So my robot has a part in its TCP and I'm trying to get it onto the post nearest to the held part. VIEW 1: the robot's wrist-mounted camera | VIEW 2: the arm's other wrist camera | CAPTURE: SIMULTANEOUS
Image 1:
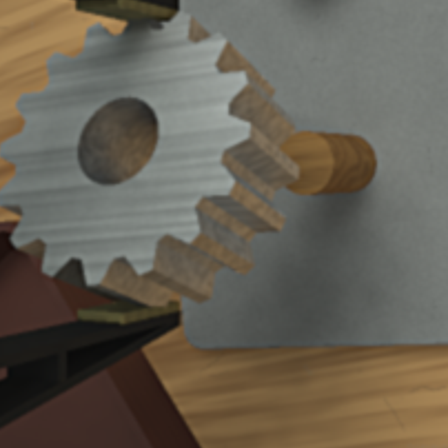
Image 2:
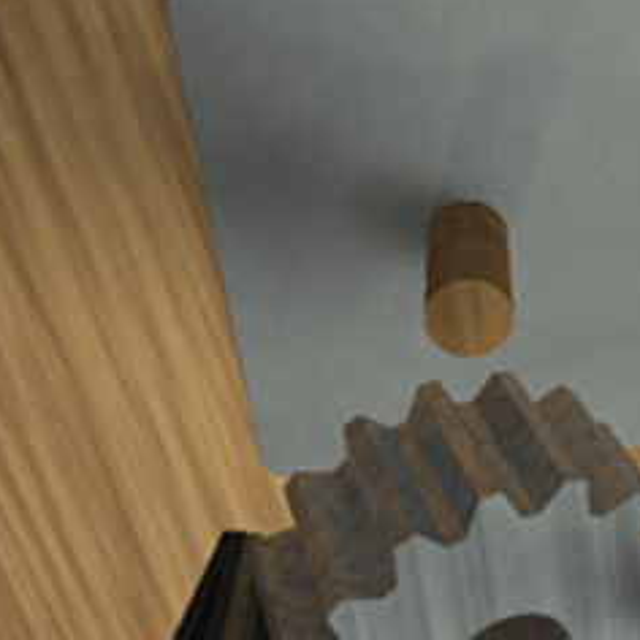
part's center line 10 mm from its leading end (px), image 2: (478, 614)
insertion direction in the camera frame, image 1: [0.40, -0.05, 0.92]
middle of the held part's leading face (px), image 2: (445, 545)
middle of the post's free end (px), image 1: (304, 163)
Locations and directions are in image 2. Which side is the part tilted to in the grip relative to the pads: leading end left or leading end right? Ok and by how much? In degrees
21.0 degrees left
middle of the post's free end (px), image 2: (469, 319)
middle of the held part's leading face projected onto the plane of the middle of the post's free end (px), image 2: (448, 310)
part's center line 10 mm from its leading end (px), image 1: (144, 158)
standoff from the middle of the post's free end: 45.8 mm
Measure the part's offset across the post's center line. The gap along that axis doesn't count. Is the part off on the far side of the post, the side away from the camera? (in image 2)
No
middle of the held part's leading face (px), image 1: (176, 180)
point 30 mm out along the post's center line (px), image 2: (471, 458)
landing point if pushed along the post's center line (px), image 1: (298, 177)
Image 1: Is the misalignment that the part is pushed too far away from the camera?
Yes
